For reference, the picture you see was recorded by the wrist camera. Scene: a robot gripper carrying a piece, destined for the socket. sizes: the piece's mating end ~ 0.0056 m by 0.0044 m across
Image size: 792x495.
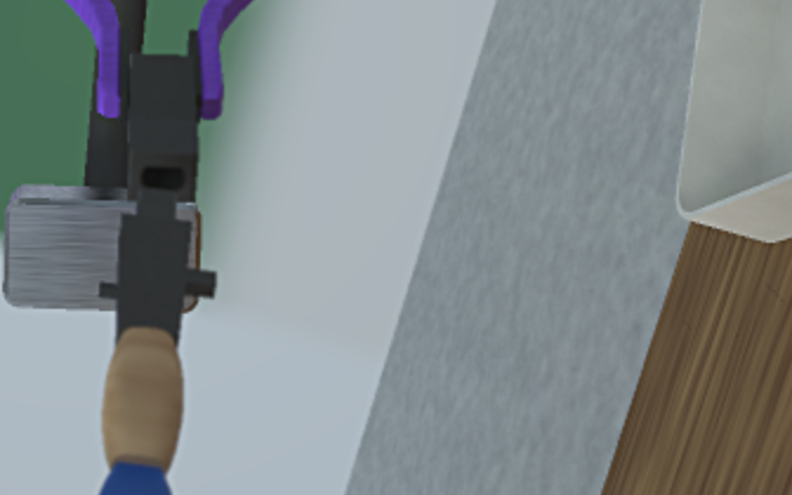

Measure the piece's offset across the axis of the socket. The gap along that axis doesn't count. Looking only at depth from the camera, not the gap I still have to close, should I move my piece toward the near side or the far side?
Toward the far side.
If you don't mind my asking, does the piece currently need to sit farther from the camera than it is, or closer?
farther
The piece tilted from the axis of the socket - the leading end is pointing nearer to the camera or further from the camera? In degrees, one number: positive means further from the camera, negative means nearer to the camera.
-2
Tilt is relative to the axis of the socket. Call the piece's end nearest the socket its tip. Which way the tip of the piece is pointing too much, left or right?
It points too much to the right.
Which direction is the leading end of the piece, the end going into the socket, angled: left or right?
right
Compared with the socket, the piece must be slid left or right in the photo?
Right
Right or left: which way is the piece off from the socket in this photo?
It's off to the left.
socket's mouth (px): (163, 178)
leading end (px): (157, 197)
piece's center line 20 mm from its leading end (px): (149, 308)
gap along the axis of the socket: 5.1 mm
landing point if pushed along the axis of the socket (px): (156, 173)
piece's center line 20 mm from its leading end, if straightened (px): (160, 305)
